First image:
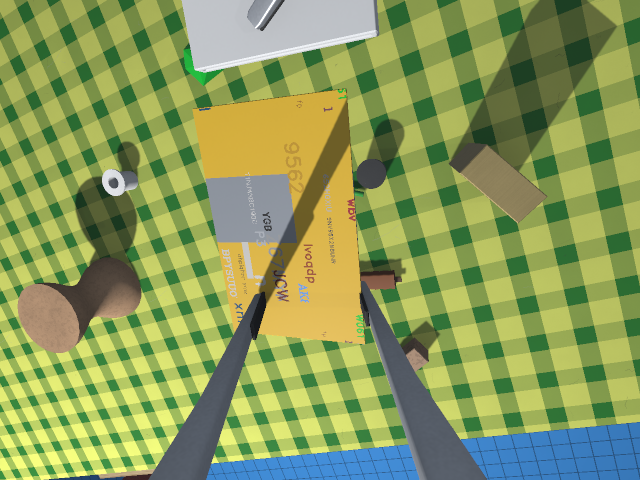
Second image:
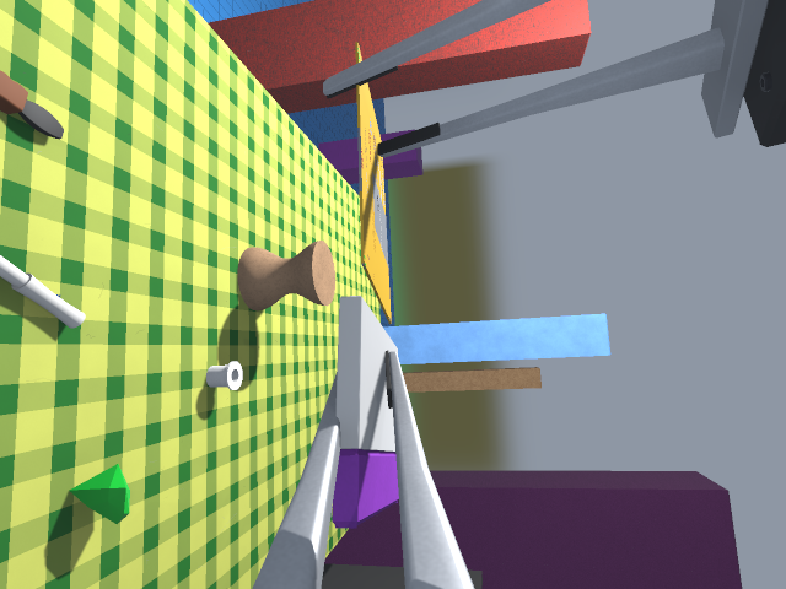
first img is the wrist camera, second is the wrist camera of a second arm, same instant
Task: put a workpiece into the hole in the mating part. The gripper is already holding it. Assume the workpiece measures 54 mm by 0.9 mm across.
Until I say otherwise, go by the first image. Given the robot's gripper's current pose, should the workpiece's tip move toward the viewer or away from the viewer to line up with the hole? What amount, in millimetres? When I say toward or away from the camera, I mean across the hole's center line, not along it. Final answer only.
toward, 3.3 mm
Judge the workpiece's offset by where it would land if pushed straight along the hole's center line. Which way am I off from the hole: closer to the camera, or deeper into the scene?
Deeper into the scene.
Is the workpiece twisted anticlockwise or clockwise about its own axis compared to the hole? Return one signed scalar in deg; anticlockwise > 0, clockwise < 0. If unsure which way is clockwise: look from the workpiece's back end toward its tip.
2
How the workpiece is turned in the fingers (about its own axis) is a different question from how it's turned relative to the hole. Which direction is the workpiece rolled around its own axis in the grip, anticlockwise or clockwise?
anticlockwise
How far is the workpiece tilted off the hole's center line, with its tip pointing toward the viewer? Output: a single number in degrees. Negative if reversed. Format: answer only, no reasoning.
3
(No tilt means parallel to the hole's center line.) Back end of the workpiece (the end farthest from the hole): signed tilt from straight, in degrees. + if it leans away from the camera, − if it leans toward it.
3°
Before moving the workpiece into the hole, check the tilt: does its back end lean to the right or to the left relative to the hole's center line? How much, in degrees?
left, 1°
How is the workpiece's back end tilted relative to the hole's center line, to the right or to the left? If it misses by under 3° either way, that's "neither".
neither
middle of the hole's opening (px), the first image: [281, 54]
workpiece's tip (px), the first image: [263, 99]
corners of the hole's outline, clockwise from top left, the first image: [206, 69], [366, 35], [366, 36], [208, 70]
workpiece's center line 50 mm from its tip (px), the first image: [283, 248]
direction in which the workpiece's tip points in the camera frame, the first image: [-0.10, -0.95, -0.29]
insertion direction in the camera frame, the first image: [-0.12, -0.97, -0.23]
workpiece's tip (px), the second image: [378, 299]
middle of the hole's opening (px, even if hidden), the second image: [374, 327]
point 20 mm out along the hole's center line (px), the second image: [374, 266]
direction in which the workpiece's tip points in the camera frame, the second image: [0.05, 0.92, -0.38]
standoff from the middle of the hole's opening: 11.7 mm
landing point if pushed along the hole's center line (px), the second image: [378, 333]
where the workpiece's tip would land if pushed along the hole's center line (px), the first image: [258, 59]
